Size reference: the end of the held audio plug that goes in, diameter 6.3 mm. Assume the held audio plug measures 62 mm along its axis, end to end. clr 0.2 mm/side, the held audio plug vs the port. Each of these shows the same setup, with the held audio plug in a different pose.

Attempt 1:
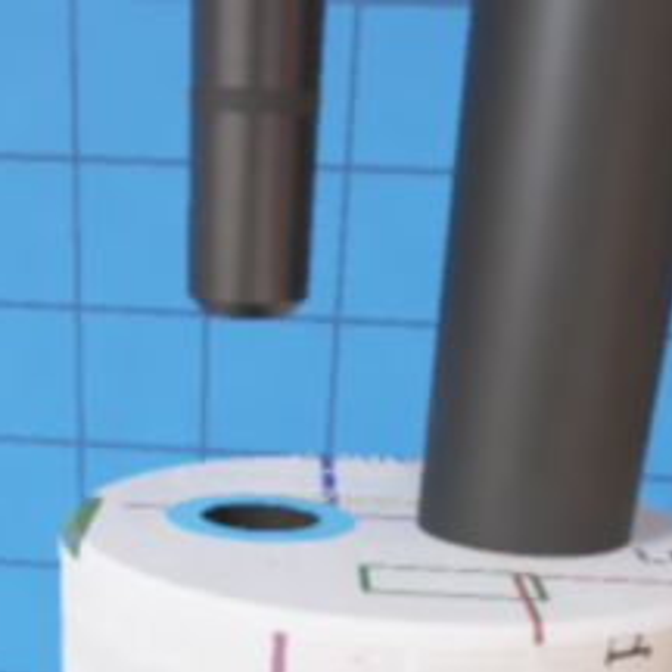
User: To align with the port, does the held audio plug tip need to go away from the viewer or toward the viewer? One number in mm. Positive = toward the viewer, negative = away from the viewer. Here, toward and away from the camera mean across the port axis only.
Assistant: 0

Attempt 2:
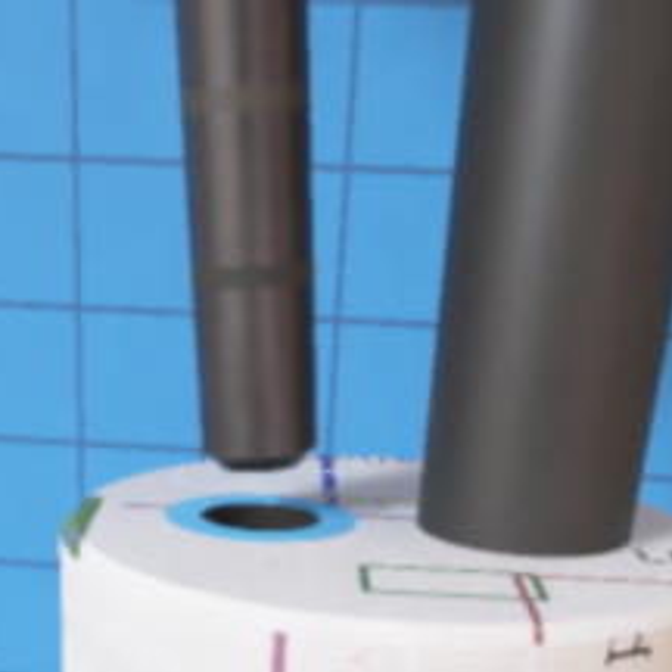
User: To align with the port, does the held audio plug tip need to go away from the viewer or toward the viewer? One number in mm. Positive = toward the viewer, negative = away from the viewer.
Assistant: 0

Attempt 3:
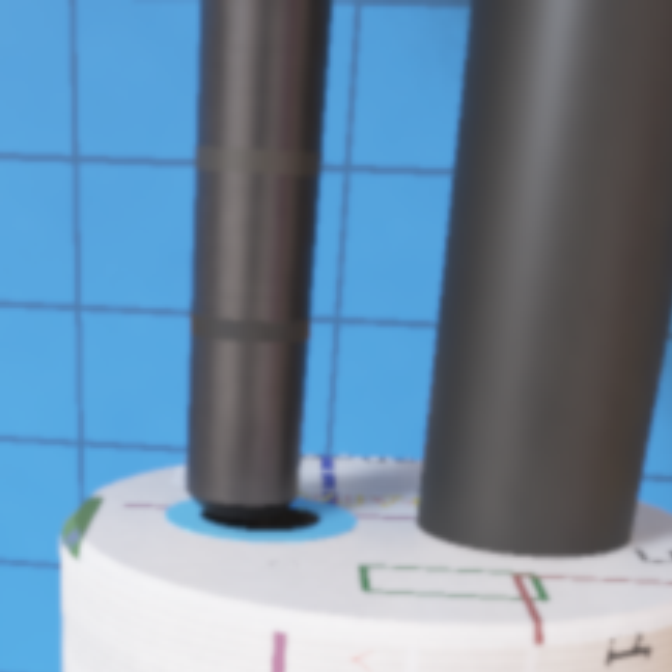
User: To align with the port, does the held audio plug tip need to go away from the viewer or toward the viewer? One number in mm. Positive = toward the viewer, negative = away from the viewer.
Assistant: 1
